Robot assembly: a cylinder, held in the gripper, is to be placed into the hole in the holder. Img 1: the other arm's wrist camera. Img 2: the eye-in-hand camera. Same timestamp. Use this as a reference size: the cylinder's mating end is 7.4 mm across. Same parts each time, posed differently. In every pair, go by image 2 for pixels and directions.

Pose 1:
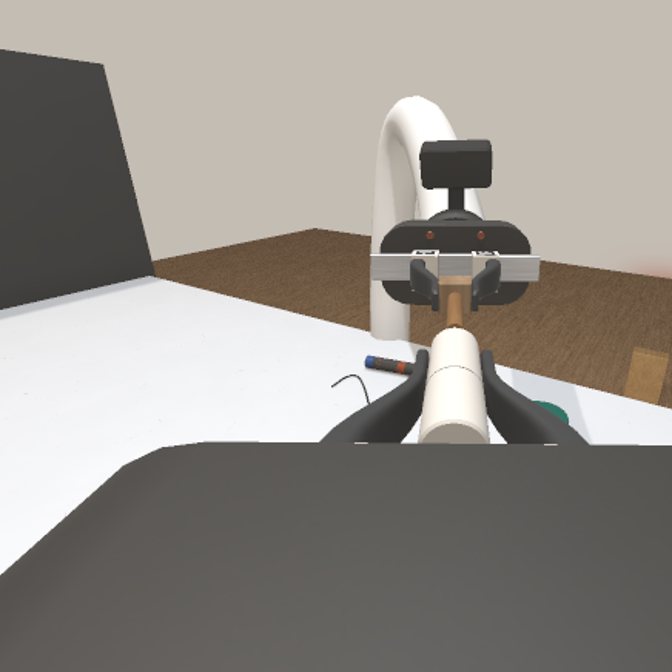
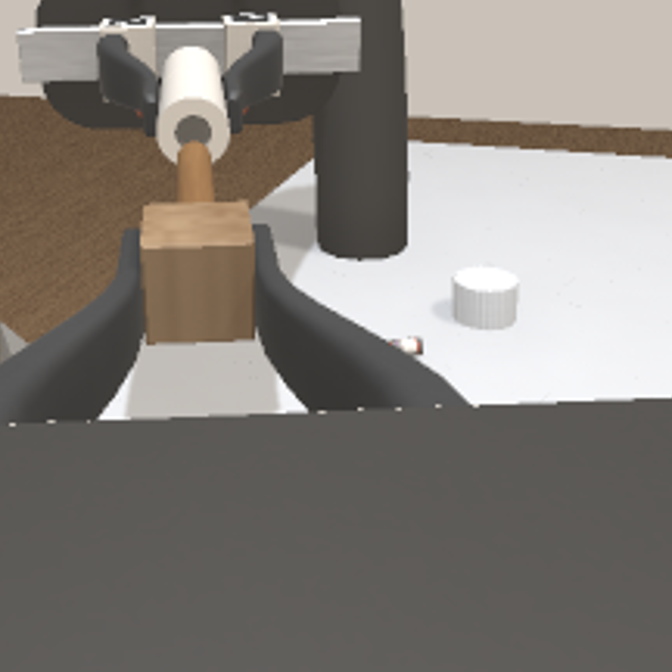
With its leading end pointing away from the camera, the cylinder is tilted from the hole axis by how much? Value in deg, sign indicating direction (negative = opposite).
0.0
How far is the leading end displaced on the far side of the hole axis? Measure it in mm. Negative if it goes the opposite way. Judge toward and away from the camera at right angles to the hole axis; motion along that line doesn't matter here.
0.0
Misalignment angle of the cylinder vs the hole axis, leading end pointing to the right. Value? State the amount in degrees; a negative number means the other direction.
0.0
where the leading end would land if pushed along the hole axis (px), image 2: (193, 133)

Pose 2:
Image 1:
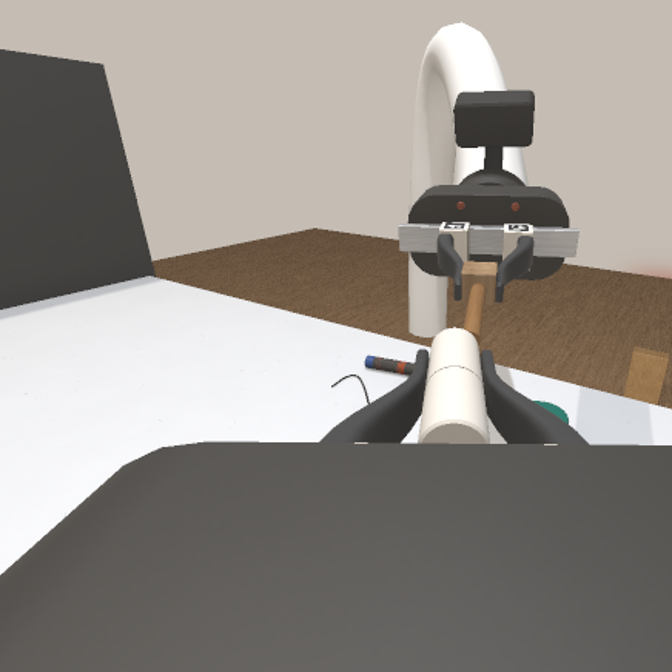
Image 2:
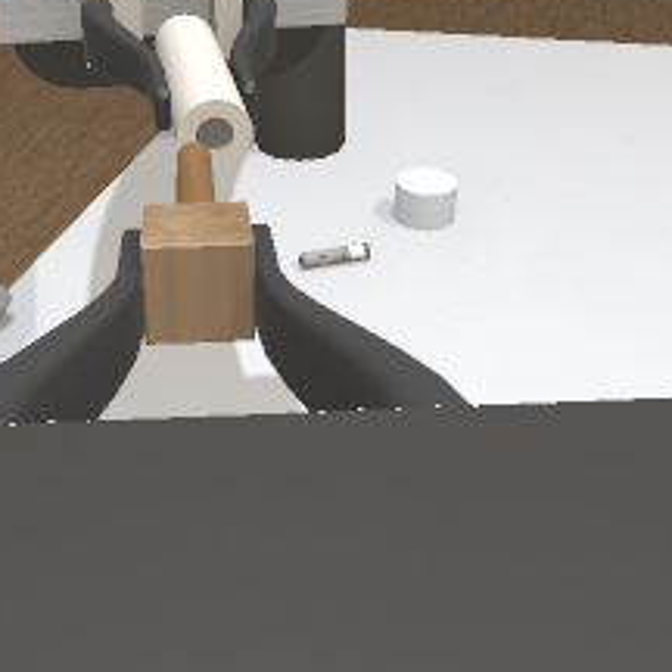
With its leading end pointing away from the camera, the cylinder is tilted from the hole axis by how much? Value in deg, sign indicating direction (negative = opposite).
10.3
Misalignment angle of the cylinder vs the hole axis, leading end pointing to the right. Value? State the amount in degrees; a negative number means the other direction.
3.8
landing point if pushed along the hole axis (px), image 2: (188, 137)

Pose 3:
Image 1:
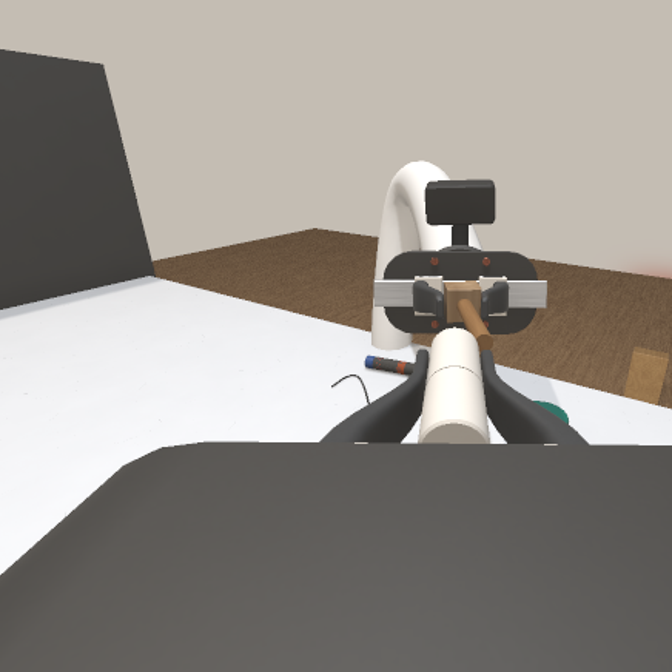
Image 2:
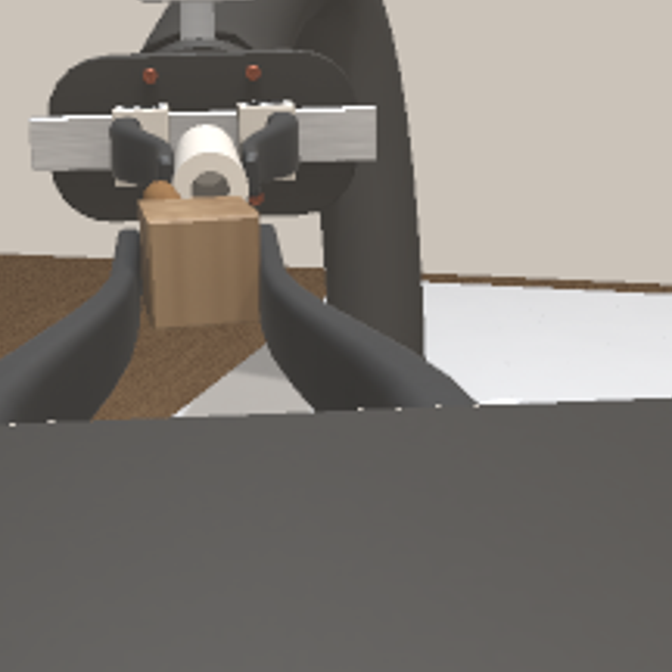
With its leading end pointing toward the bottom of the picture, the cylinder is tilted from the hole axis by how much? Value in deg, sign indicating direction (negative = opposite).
0.5
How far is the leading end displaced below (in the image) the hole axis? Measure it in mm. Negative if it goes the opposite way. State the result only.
0.4
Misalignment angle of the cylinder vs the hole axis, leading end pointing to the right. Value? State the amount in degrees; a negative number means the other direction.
-7.9
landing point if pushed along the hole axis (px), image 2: (161, 192)

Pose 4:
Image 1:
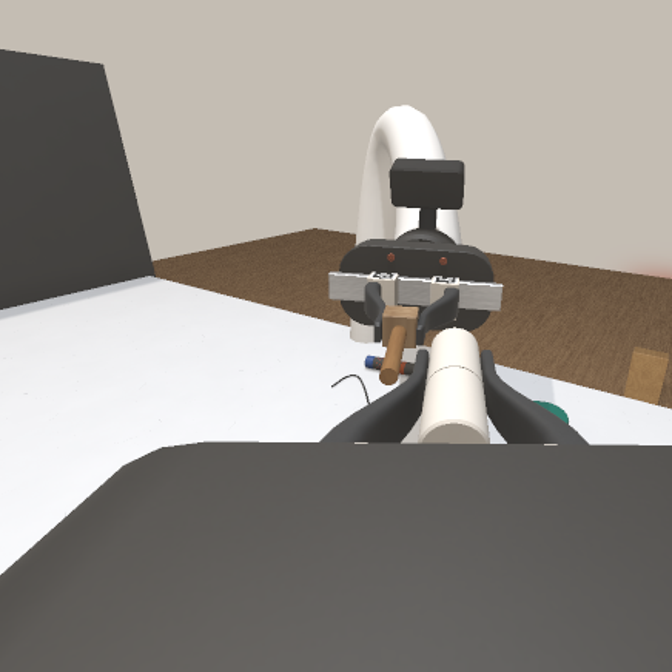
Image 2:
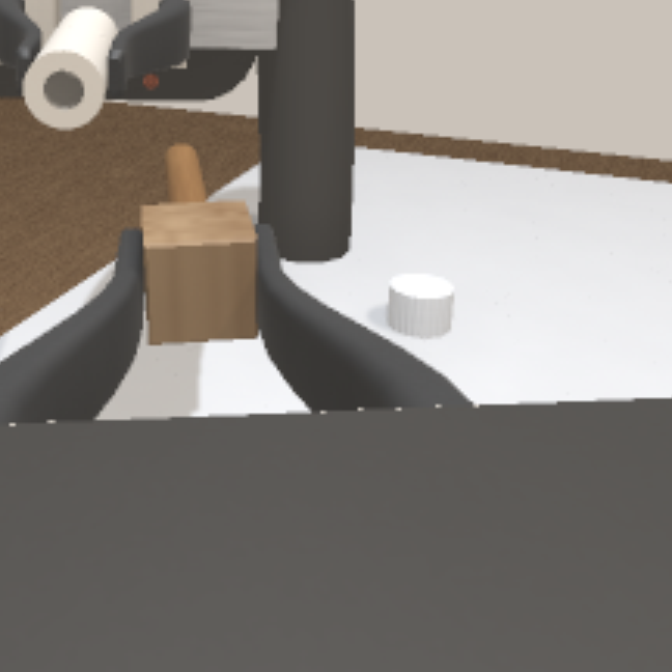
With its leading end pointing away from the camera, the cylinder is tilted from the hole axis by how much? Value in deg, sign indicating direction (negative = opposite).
0.9
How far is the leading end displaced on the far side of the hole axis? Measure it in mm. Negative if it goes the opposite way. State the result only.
9.2
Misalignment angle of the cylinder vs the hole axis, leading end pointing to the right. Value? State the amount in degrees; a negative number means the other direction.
-1.9
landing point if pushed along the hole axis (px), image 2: (180, 153)

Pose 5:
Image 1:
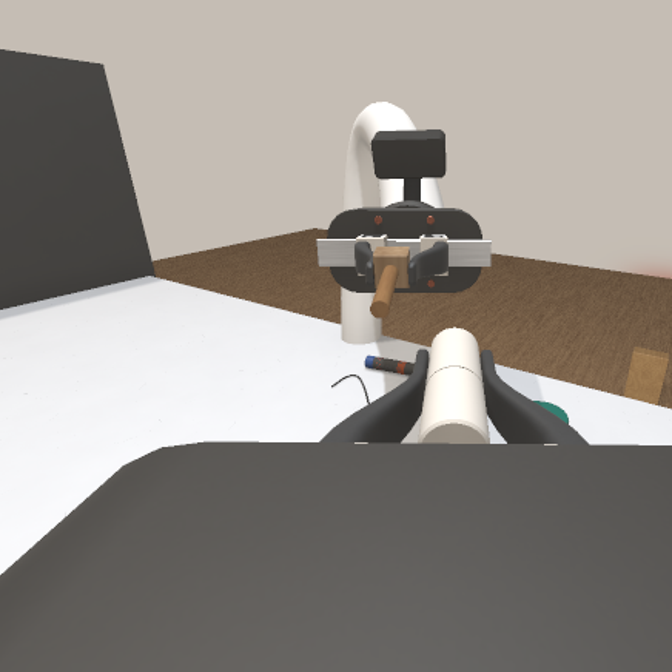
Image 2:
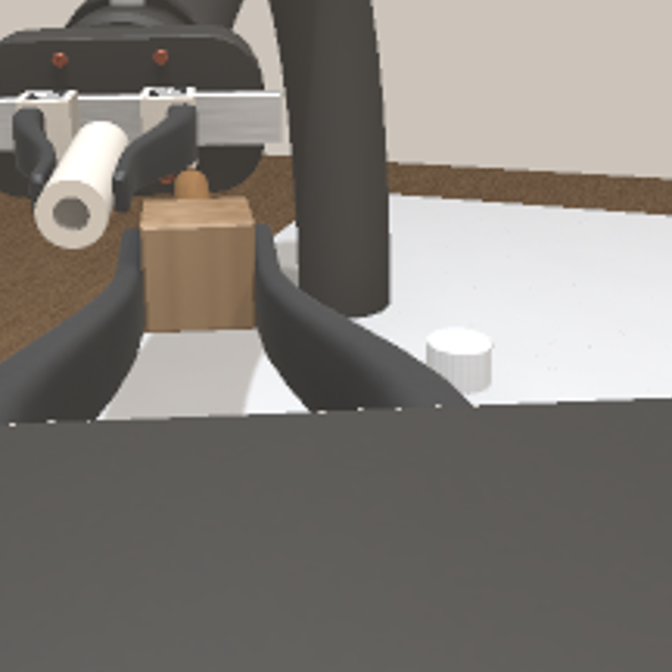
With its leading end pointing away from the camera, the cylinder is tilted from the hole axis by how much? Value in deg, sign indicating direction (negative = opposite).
5.5
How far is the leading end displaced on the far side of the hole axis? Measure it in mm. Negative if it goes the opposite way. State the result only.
-19.1
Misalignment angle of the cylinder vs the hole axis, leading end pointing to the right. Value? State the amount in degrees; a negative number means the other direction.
-0.8
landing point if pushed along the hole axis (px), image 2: (192, 168)
